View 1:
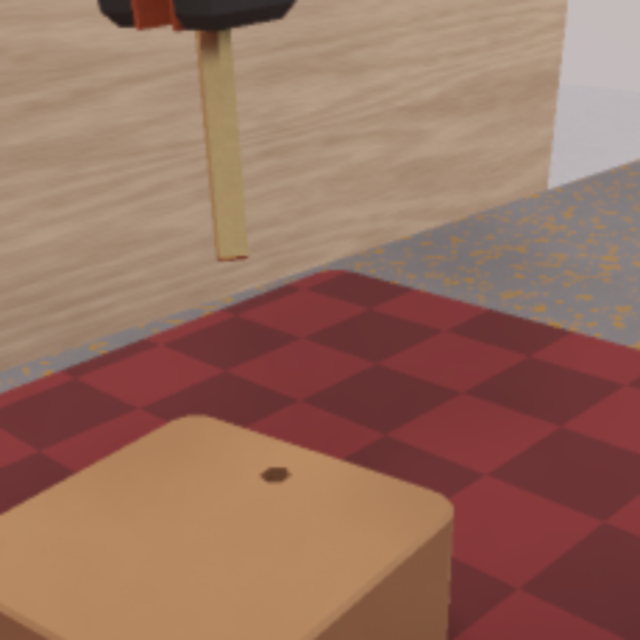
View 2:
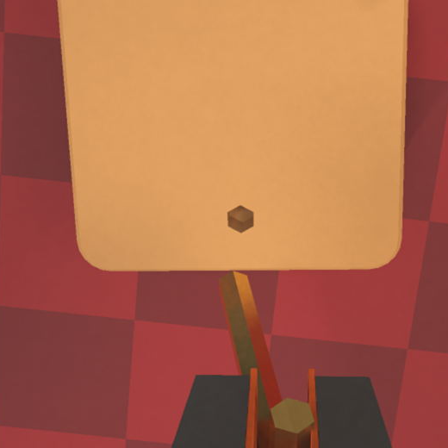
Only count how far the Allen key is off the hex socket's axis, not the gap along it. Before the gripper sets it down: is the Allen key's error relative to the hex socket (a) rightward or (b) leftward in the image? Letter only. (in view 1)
b

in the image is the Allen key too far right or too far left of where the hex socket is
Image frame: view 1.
too far left

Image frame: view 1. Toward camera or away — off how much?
2 mm toward the camera.

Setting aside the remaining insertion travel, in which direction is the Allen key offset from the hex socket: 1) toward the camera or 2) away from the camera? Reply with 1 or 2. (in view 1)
1

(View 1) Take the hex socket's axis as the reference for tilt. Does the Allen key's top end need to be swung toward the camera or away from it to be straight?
The top end needs to be swung toward the camera.

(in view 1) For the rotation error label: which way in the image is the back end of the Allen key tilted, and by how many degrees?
Right, 2°
